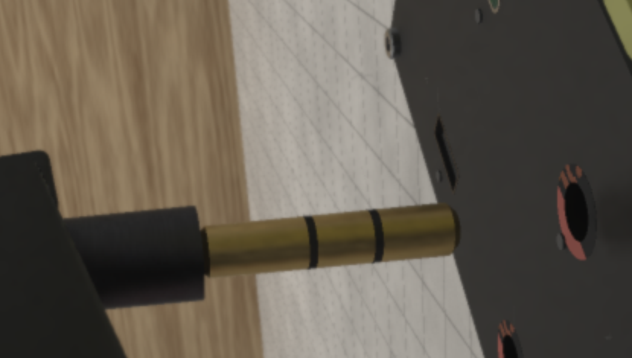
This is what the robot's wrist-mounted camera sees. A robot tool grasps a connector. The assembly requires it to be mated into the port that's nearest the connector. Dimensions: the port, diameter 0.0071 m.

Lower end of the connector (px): (454, 228)
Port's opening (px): (576, 211)
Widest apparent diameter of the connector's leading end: 37 px
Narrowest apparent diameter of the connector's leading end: 12 px
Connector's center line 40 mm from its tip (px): (115, 260)
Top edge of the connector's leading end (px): (452, 209)
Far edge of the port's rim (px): (565, 213)
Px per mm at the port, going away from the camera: 3.3
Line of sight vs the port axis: 70.0 deg
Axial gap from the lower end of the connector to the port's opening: 13.7 mm
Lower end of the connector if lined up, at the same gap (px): (455, 228)
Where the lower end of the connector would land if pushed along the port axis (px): (575, 212)
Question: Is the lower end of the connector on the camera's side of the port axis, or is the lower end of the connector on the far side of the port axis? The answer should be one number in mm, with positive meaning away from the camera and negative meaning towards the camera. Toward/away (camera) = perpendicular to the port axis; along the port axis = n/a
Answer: 0.3
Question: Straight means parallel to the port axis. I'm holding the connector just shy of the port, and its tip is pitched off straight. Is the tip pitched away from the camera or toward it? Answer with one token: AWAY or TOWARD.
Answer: AWAY
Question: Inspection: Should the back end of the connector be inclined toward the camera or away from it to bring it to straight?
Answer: The back end should be inclined 2.8° away from the camera.
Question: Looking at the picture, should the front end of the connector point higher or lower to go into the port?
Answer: higher
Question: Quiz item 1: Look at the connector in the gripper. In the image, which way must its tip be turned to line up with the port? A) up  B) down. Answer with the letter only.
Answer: A
